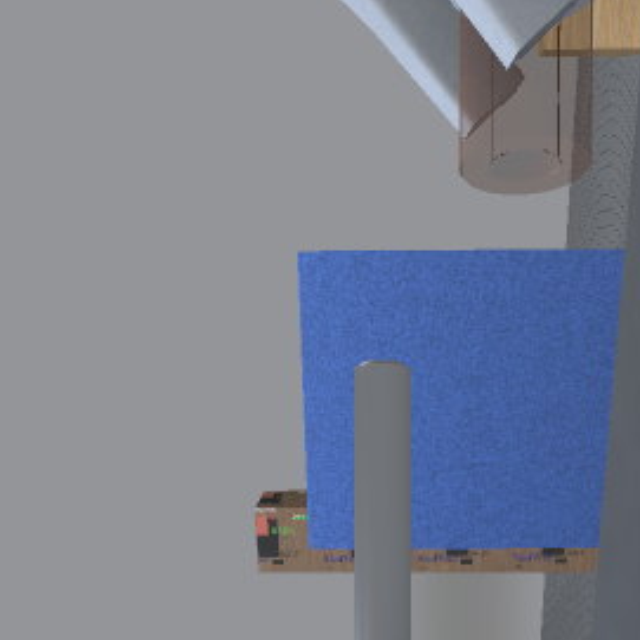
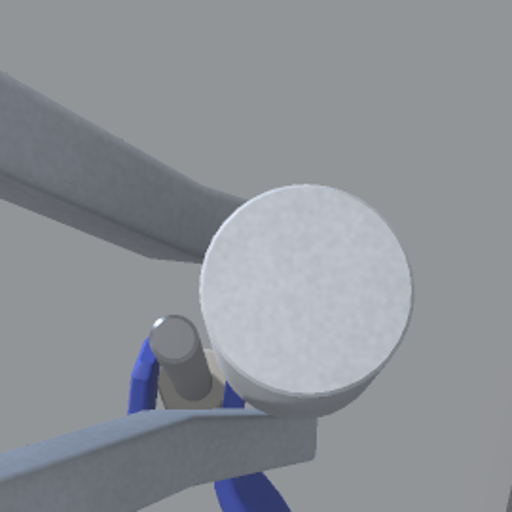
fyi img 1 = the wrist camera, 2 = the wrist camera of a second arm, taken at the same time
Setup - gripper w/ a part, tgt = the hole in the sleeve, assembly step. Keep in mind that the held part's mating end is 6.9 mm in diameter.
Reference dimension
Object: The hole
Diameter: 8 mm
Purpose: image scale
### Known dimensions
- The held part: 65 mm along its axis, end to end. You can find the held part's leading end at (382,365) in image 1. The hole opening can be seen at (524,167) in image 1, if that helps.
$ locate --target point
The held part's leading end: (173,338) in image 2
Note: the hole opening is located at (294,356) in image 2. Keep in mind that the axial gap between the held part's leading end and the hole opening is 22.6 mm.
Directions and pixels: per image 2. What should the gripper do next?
Move the part 16.2 mm right and 5.0 mm down in the image. Then slide it straight in.
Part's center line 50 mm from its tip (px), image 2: (192,379)
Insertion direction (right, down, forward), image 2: [0.09, -0.06, -0.99]
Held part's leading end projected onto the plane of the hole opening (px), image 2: (161,314)
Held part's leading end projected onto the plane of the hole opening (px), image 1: (382,176)
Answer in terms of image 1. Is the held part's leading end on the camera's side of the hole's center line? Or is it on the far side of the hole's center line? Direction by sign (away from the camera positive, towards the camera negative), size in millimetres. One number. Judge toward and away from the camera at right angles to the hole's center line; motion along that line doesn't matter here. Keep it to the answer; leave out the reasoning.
1.1
